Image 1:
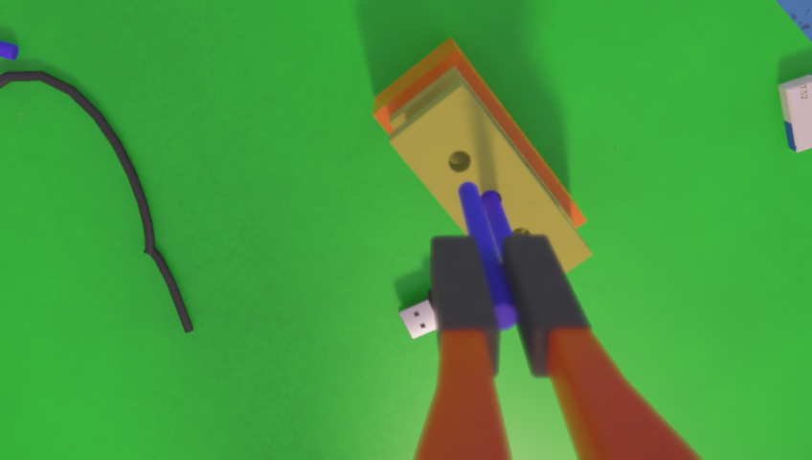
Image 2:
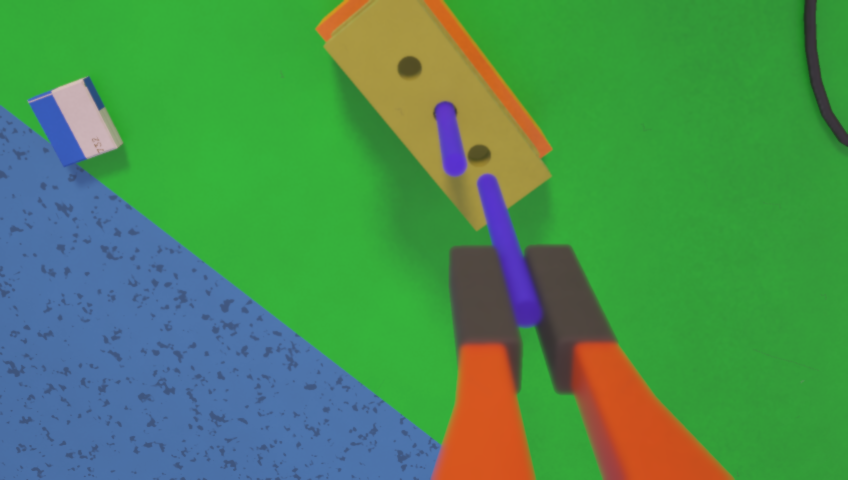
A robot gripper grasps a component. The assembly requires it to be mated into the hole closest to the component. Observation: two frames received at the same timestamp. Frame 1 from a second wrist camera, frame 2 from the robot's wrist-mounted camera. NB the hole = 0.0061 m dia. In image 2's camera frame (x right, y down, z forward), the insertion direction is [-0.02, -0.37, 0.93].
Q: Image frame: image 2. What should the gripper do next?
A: It's lined up and straight, so guide it straight in.
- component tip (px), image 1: [468, 191]
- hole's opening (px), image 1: [459, 161]
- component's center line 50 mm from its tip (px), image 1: [492, 279]
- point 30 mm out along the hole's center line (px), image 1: [470, 199]
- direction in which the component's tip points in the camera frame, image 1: [-0.01, -0.37, 0.93]
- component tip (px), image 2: [487, 183]
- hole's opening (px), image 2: [479, 155]
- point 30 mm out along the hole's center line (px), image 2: [490, 193]
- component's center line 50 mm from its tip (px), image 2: [514, 274]
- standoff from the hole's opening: 23.6 mm
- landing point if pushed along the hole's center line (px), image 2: [478, 155]
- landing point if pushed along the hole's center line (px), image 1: [460, 162]
